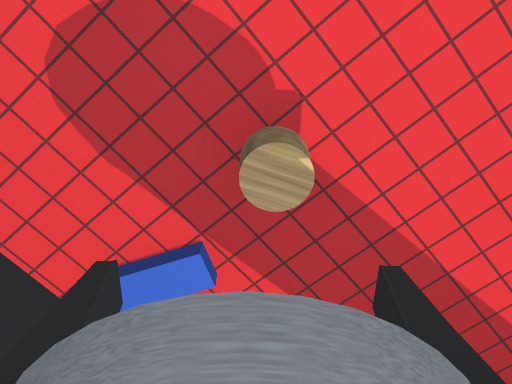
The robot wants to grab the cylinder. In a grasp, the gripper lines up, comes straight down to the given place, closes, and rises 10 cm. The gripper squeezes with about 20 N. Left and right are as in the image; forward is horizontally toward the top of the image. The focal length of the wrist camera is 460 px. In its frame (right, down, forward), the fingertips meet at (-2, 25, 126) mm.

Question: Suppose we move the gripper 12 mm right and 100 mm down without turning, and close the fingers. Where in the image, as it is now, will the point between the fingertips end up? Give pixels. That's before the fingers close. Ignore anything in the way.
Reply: (276, 154)

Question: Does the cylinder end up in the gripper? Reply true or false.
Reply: true

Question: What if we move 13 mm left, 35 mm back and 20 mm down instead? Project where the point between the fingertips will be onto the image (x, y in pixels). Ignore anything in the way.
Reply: (213, 329)

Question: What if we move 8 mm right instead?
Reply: (276, 284)

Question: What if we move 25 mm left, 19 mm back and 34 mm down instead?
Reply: (180, 268)

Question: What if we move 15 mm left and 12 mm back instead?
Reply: (195, 317)

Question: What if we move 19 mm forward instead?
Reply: (247, 224)

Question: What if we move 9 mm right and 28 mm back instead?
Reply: (278, 361)

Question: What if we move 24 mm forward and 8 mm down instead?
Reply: (248, 192)
